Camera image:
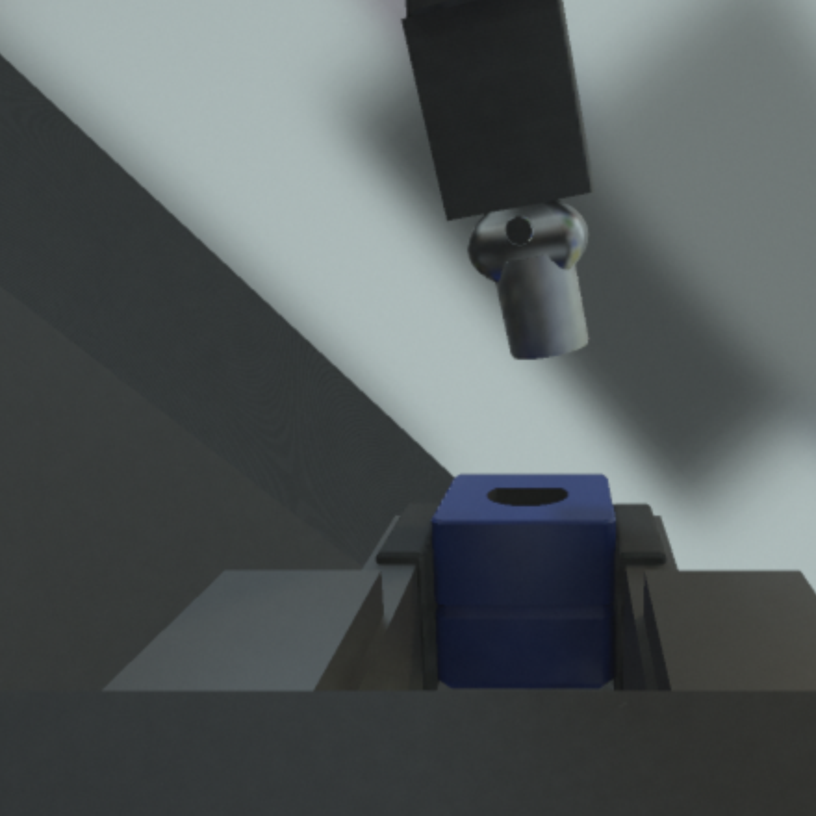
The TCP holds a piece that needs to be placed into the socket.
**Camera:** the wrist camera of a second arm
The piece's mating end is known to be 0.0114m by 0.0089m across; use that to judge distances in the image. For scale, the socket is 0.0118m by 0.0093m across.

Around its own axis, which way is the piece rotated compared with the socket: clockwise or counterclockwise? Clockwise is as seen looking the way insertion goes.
Clockwise
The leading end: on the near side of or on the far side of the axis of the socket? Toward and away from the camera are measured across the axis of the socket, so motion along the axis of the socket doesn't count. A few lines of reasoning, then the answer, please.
Leading end at (550, 349), socket at (527, 494)
Gap along the axis ≈ 20.1 mm
Pushed straight in, it lands at (550, 484)
Its miss has a component of 9.1 px to the far side
Scale that way ≈ 1.9 px/mm
Offset = 9.1 / 1.9 = 4.8 mm
So: Far side
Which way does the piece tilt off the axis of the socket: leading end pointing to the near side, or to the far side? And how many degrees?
5° to the far side
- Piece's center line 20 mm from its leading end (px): (521, 206)
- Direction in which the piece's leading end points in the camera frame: [0.19, 0.94, 0.30]
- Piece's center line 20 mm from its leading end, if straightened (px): (549, 204)
